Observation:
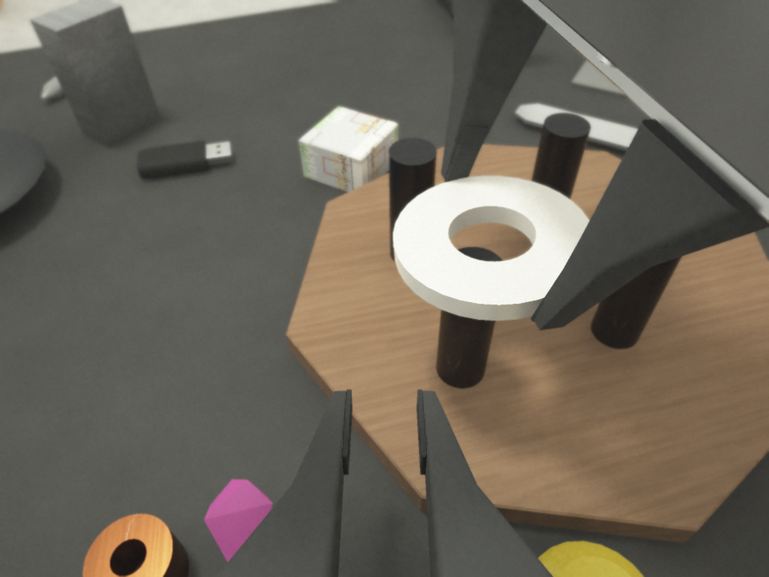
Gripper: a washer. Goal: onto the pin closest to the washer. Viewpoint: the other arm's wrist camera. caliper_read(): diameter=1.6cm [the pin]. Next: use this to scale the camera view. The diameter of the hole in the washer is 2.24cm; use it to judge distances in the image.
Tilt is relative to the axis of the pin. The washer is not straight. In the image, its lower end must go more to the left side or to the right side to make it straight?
left
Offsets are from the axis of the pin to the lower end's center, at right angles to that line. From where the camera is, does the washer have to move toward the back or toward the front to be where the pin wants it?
front
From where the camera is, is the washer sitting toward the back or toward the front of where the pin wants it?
back
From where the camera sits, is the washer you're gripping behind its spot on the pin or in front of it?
Behind
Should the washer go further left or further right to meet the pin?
left
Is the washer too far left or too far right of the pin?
right
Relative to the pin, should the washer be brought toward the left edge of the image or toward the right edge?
It should be brought toward the left edge.
